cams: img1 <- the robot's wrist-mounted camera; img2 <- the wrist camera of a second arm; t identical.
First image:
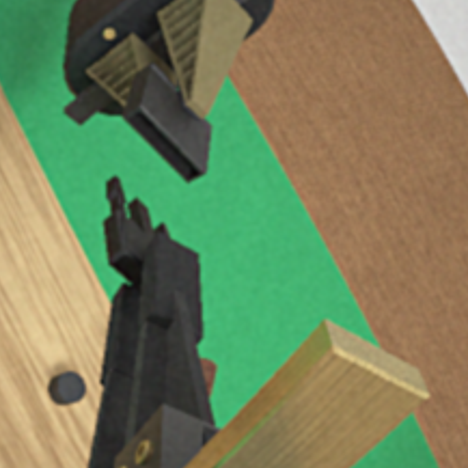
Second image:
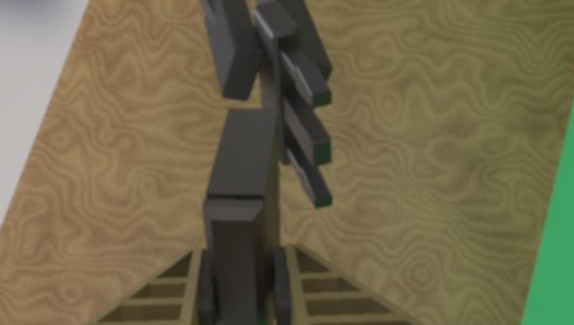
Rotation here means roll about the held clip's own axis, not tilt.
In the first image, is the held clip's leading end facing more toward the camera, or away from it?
away

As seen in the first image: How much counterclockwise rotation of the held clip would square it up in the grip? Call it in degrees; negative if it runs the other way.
21

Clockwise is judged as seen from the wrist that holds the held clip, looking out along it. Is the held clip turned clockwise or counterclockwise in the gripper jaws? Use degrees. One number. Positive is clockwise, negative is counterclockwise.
21
